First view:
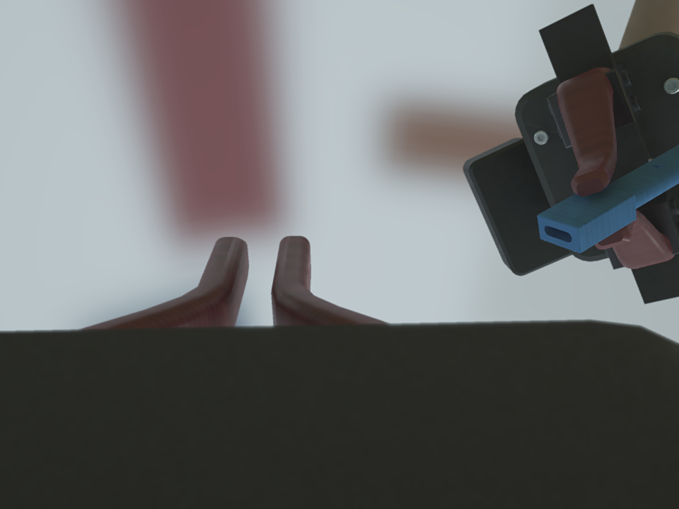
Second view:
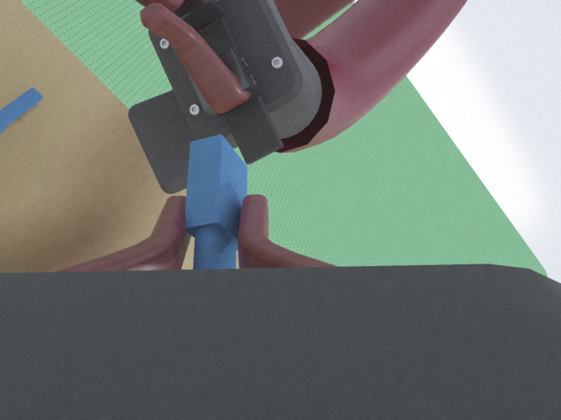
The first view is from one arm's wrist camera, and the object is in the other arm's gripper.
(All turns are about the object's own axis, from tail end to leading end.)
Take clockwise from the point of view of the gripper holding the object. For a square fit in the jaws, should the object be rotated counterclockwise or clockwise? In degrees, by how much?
clockwise, 20°
